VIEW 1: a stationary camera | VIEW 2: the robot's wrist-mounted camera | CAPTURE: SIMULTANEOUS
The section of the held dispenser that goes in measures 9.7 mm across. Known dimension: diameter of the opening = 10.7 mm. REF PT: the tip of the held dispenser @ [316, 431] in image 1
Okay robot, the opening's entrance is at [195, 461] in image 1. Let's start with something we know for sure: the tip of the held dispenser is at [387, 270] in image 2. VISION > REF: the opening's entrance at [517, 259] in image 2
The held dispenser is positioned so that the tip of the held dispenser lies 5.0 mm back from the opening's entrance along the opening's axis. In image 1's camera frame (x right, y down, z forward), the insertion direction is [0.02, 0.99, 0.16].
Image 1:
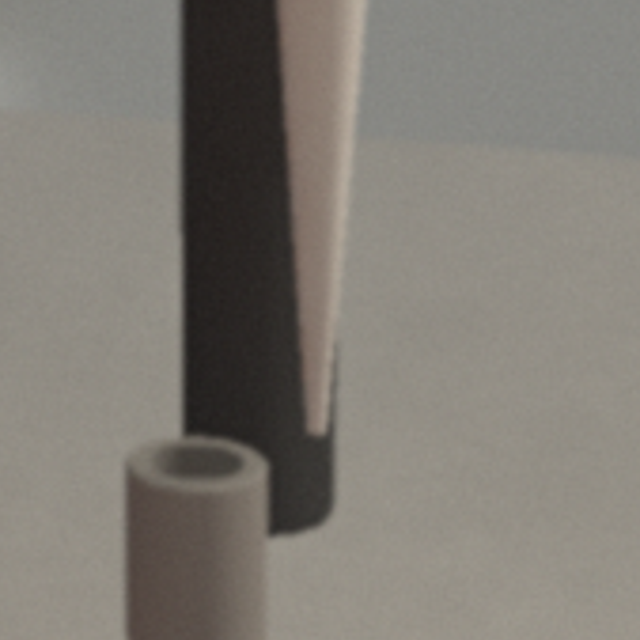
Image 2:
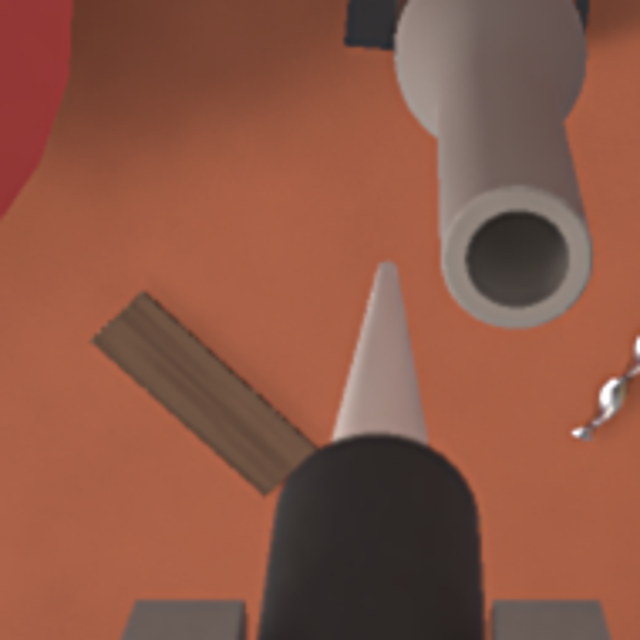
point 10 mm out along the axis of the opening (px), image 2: [522, 295]
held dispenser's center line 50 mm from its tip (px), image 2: [377, 507]

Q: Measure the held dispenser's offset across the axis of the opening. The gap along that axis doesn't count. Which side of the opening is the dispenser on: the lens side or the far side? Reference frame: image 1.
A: the lens side
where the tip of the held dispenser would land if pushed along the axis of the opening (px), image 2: [388, 253]
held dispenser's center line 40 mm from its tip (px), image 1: [320, 62]
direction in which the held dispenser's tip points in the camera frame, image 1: [0.02, 0.99, 0.16]
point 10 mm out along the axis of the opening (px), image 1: [195, 374]
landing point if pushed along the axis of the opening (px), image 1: [316, 475]
